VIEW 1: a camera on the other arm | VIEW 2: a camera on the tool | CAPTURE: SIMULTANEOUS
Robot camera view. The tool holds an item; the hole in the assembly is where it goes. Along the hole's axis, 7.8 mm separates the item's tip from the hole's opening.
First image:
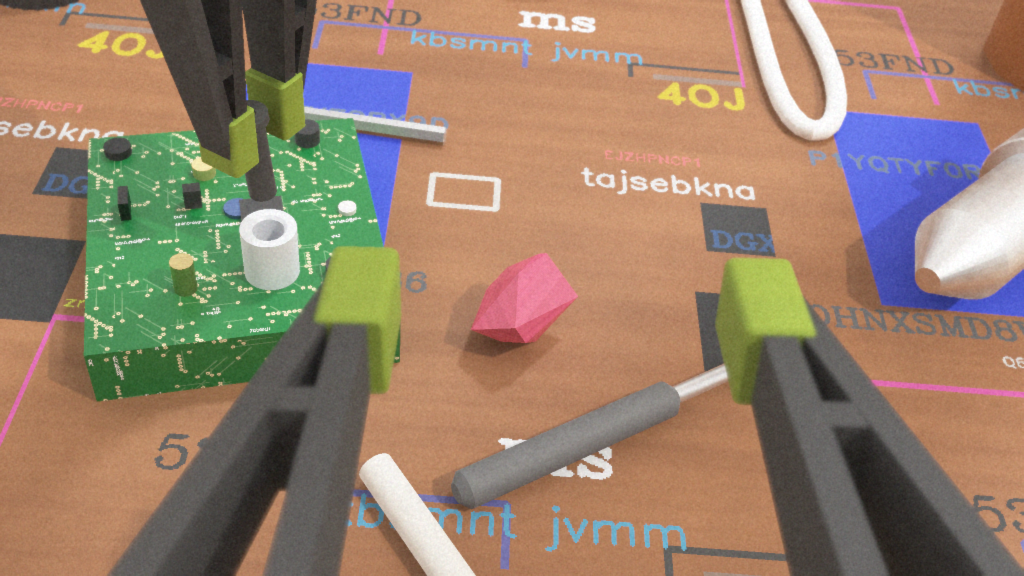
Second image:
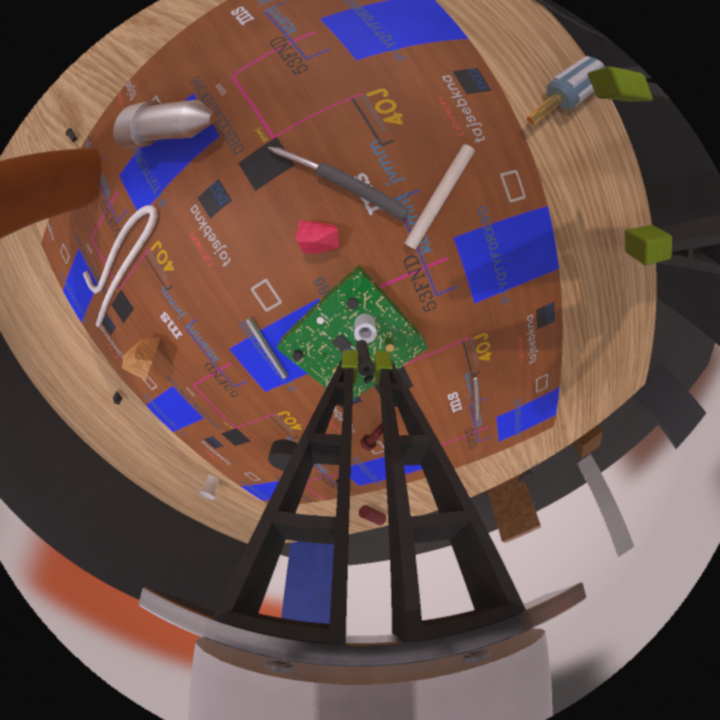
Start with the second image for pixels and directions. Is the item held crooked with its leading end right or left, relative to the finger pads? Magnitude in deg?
5.6° left
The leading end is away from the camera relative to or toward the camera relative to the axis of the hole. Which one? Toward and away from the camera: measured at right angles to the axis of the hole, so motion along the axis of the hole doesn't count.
away
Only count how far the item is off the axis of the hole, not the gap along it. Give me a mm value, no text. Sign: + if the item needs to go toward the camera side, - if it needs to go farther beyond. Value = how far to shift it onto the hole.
3
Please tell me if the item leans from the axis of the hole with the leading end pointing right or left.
left
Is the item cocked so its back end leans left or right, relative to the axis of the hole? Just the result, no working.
right
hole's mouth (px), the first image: (268, 227)
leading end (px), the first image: (262, 191)
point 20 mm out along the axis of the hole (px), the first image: (261, 159)
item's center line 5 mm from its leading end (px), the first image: (259, 175)
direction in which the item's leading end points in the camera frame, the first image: [-0.04, 0.64, 0.77]
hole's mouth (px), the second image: (365, 333)
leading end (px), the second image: (361, 344)
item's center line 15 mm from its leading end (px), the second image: (364, 359)
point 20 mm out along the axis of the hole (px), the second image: (366, 352)
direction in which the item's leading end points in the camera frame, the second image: [-0.08, -0.56, 0.83]
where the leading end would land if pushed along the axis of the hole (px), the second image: (361, 337)
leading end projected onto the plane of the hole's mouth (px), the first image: (265, 217)
